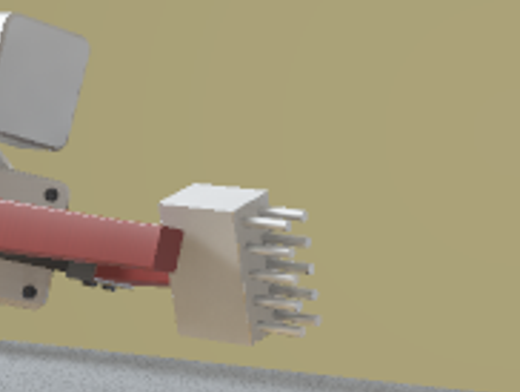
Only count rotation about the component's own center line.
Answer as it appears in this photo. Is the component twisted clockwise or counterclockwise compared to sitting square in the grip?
Counterclockwise
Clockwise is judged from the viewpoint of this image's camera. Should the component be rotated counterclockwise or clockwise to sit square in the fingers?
Clockwise
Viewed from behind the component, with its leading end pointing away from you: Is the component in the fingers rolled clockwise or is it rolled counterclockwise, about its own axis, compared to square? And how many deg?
Clockwise, 31°
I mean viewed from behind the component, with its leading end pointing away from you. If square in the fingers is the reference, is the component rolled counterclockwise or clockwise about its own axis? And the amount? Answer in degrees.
Clockwise, 31°
